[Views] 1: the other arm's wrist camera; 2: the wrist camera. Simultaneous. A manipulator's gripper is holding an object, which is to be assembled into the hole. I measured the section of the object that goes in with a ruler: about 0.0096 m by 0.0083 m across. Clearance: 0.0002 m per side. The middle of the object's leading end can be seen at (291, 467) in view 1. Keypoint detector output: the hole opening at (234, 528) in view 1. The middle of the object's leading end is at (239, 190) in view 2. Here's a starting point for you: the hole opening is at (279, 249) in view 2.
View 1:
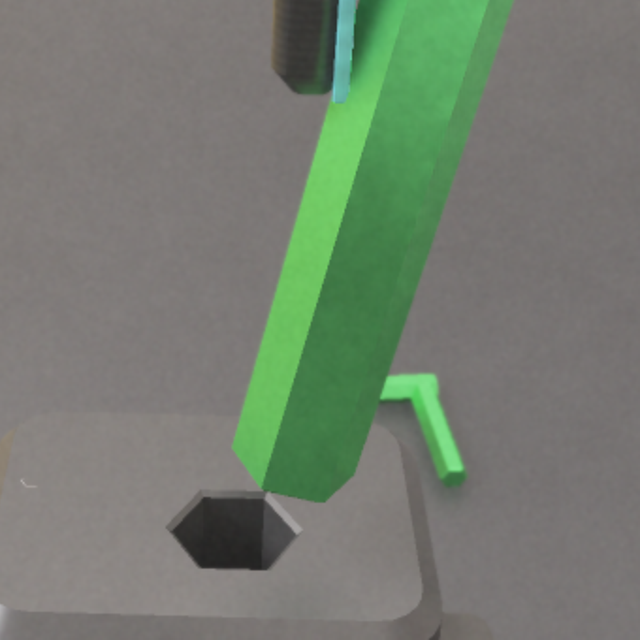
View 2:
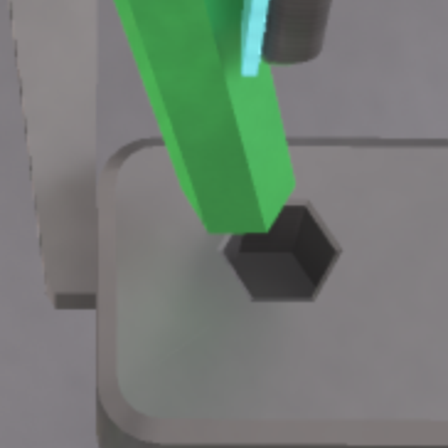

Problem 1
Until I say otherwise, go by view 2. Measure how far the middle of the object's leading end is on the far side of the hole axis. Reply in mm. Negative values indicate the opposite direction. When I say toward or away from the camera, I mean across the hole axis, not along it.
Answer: 1.1
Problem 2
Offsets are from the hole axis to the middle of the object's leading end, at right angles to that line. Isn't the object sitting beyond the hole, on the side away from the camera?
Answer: Yes
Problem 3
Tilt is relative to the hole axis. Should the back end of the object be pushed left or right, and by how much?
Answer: Right, 11.0°
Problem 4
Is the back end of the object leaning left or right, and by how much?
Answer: Left, 11.0°
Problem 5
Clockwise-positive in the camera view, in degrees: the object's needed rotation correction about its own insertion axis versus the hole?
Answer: -2.7°
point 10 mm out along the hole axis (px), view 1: (238, 426)
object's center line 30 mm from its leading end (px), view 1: (399, 119)
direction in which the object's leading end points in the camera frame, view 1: [-0.21, 0.87, 0.45]
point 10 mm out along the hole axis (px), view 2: (292, 204)
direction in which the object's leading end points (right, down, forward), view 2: [0.20, 0.44, 0.88]
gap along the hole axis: 7.9 mm
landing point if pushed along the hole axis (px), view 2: (231, 226)
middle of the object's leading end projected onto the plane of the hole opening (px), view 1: (286, 548)
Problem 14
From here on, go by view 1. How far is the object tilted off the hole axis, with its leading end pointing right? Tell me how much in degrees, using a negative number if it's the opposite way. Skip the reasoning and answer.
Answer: -11.3
